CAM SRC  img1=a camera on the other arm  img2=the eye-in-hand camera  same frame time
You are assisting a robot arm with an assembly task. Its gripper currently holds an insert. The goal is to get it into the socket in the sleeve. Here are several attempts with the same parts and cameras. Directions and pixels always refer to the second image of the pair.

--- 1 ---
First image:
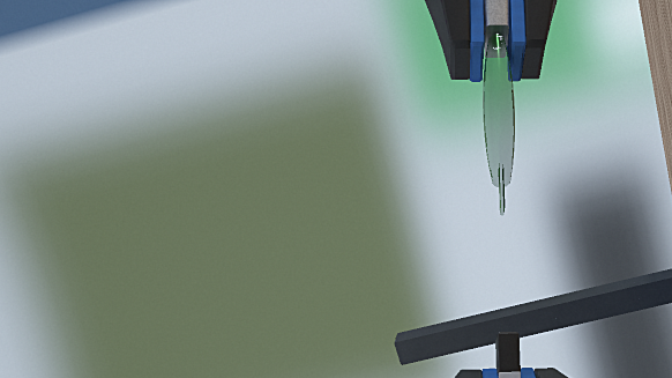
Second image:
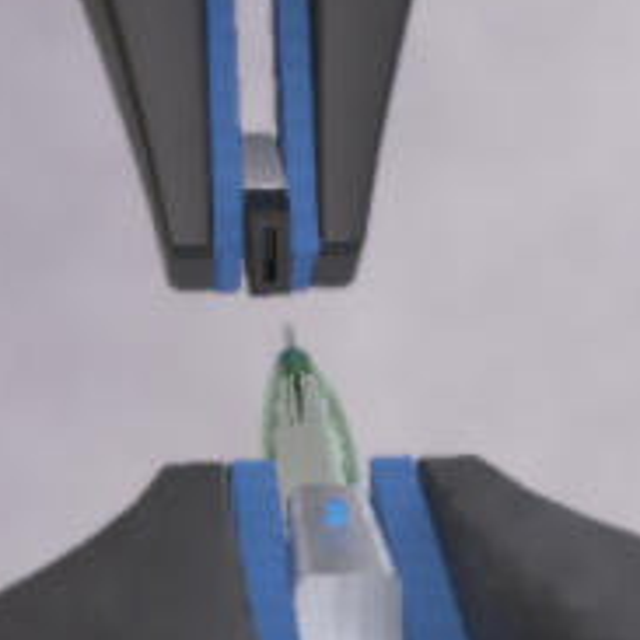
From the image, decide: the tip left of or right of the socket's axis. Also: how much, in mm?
0.0 mm
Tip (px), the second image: (287, 352)
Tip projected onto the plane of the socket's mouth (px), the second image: (270, 254)

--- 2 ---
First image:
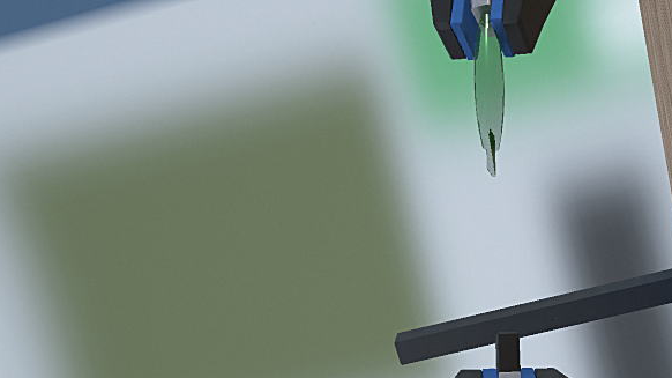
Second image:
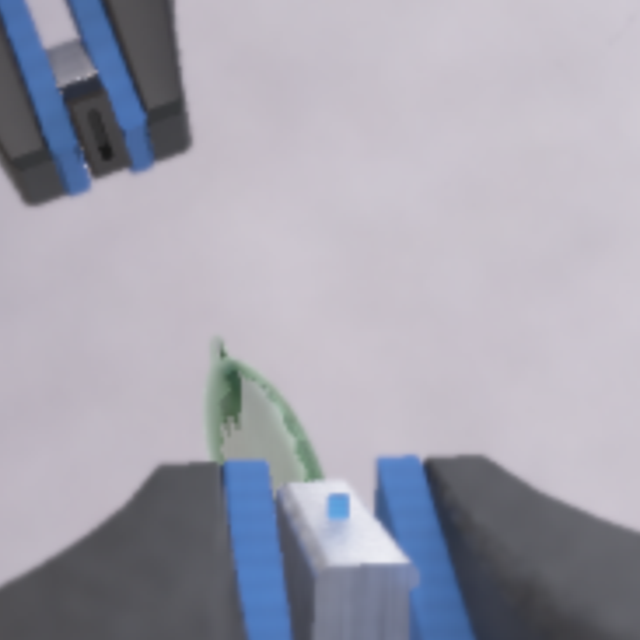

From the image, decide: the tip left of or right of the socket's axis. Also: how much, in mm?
Right, 4.0 mm
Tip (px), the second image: (214, 364)
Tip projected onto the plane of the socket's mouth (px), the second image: (151, 236)
